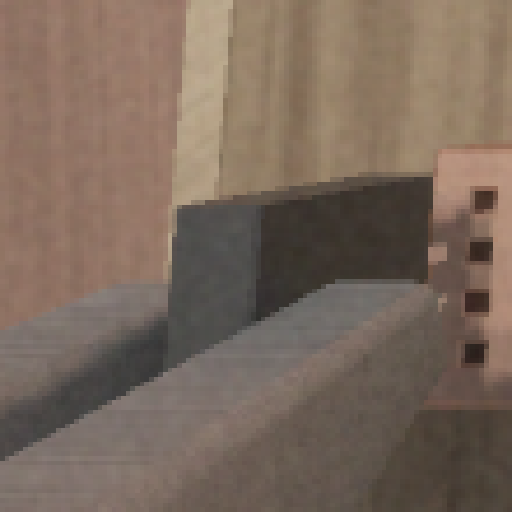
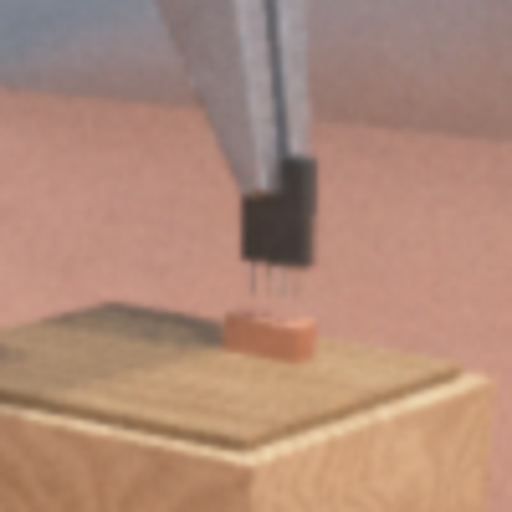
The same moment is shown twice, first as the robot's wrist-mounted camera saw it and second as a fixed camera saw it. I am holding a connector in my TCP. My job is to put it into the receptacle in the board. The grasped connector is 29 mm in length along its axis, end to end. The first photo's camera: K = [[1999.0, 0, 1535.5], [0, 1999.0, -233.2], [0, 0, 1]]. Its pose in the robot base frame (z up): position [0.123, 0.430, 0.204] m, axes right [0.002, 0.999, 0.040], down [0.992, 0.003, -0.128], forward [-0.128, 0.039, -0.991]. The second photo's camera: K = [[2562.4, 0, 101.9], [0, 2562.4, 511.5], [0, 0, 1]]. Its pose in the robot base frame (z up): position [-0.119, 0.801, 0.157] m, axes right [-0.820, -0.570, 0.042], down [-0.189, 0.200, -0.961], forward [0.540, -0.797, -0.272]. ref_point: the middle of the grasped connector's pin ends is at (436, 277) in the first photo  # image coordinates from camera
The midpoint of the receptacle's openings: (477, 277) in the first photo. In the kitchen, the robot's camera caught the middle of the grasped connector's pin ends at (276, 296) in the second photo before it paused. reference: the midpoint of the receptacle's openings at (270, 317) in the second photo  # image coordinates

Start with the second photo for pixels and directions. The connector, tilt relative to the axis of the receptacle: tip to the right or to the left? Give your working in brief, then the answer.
Tip at (276, 296)
20 mm back along its center line: (278, 198)
If it were straight, that would be at (282, 197)
The difference has a component of 4.0 px to the left
At about 5.02 px/mm, that's 4.0 / 5.02 = 0.8 mm
Its tail end leans asin(0.8 / 20) = 2° that way, so its tip points to the right
Answer: right
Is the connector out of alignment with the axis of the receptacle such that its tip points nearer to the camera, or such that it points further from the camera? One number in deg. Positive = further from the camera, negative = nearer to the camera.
3
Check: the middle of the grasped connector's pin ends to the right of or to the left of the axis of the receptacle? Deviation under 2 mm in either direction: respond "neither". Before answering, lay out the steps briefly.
Tip at (276, 296), receptacle at (270, 317)
Gap along the axis ≈ 4.3 mm
Pushed straight in, it lands at (274, 317)
Its miss has a component of 4.0 px to the right
Scale that way ≈ 4.95 px/mm
Offset = 4.0 / 4.95 = 0.8 mm
Answer: neither
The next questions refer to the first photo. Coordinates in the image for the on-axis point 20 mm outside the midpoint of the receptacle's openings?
(318, 318)
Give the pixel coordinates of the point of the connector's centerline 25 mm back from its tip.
(244, 335)
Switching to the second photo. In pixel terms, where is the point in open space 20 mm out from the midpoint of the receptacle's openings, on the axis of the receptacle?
(276, 219)
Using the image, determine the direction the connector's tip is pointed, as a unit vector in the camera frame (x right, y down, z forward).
[0.00, 0.95, 0.32]
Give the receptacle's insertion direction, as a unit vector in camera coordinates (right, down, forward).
[-0.04, 0.96, 0.27]
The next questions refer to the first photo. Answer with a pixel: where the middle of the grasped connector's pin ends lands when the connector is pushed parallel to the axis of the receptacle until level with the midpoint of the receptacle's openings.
(467, 270)
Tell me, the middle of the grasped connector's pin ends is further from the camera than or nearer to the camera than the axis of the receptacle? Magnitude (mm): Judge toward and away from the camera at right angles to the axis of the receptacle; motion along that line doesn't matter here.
further, 0.6 mm
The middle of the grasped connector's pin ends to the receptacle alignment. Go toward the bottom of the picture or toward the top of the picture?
down
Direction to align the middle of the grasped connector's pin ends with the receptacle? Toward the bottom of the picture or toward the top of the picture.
down
